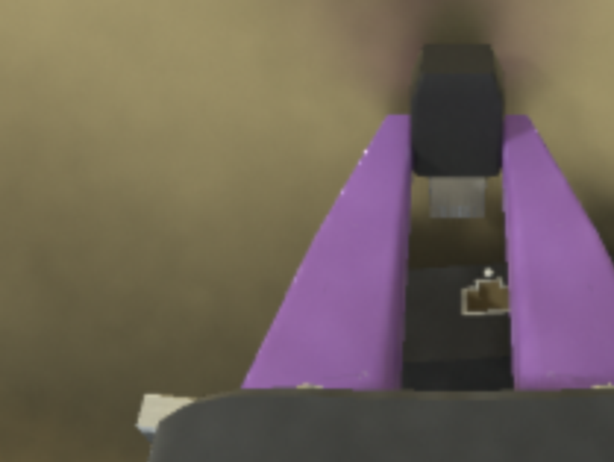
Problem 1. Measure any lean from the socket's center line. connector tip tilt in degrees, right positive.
-4
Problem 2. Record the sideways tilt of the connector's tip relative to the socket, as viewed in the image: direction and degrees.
Left, 4°
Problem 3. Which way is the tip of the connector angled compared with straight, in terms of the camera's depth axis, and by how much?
Away from the camera, 3°
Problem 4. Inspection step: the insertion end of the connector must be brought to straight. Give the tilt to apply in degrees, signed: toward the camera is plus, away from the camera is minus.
3°
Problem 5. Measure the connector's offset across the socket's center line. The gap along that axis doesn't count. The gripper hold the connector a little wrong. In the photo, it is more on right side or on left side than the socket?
Left side
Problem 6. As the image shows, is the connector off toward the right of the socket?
No
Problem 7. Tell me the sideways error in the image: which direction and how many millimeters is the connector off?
Left, 6 mm
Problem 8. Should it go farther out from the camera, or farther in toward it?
Farther in toward the camera, 6 mm.
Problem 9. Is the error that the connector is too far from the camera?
Yes
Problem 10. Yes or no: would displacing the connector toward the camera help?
Yes
